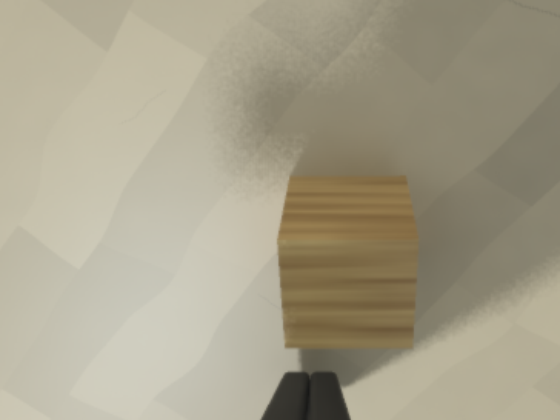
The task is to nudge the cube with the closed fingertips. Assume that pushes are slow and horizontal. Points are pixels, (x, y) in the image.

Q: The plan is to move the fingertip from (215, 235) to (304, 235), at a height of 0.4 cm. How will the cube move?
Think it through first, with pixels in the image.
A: In the image, it goes mostly right.
The center of mass is at (348, 258). Projected to the push's height, it's at (348, 236).
The push's line passes through the center of mass.
Pushing right, through the center of mass, slides it with almost no turn.
Answer: It slides along with almost no turn.
